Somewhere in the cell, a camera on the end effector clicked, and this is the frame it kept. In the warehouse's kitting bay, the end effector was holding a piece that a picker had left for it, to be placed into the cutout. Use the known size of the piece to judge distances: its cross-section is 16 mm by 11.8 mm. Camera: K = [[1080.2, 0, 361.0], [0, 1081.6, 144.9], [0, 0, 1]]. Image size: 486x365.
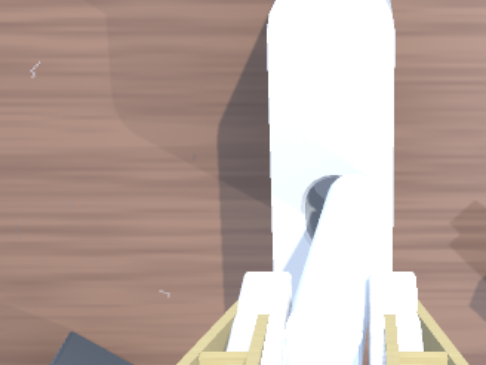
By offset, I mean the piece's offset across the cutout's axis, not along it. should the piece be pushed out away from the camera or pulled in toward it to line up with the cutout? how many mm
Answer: pushed out away from the camera, 2.1 mm

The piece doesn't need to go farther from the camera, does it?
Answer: Yes, it does.

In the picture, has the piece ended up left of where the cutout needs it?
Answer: No

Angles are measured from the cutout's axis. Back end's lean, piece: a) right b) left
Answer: b

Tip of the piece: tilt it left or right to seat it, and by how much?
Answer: Left by 4°

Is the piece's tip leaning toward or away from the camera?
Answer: It's leaning away from the camera.

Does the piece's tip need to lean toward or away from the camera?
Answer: It needs to lean toward the camera.

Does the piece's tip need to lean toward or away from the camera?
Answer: It needs to lean toward the camera.
